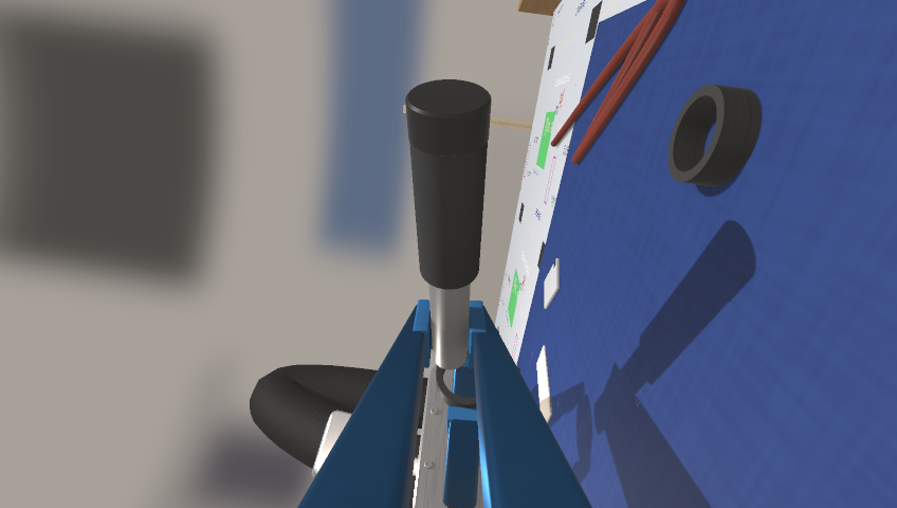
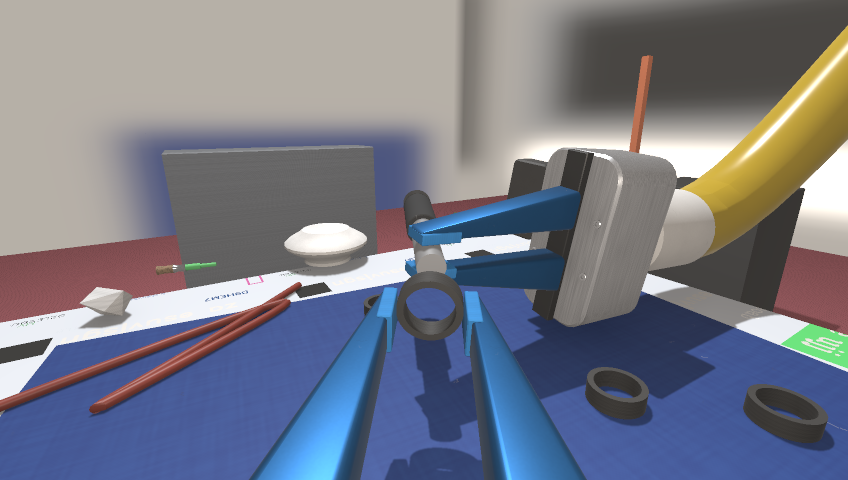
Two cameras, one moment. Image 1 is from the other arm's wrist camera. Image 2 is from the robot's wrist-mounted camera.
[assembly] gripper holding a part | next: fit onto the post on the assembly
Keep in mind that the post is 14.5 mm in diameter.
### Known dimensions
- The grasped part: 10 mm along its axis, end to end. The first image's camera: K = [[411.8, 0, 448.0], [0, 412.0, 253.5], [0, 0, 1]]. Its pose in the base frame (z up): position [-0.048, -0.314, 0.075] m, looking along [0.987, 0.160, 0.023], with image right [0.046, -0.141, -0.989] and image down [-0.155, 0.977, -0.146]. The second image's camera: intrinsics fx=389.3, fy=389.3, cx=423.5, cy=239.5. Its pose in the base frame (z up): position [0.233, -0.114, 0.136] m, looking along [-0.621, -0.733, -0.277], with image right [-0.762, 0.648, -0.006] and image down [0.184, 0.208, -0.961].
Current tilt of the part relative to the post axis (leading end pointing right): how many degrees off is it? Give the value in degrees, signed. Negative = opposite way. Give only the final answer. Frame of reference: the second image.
+8.2
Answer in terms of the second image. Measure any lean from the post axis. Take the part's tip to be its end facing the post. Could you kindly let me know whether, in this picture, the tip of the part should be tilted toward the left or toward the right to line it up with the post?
The tip should be tilted toward the left.
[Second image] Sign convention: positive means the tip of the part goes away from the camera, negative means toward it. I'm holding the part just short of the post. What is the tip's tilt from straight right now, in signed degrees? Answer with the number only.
2.8
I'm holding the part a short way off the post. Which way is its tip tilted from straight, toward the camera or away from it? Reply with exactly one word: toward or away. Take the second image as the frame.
away
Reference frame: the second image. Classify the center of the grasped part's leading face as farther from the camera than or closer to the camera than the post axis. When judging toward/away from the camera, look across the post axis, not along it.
Farther
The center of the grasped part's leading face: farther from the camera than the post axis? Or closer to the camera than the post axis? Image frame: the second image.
Farther
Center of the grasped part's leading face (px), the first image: [466, 373]
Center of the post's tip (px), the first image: [450, 354]
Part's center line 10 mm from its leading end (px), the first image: [466, 380]
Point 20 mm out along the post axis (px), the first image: [450, 378]
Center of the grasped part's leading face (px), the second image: [430, 299]
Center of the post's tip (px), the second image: [431, 267]
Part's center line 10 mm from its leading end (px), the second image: [429, 311]
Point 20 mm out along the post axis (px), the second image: [436, 287]
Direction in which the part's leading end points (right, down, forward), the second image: [0.07, -0.35, 0.94]
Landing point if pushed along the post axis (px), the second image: [427, 281]
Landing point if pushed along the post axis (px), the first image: [467, 352]
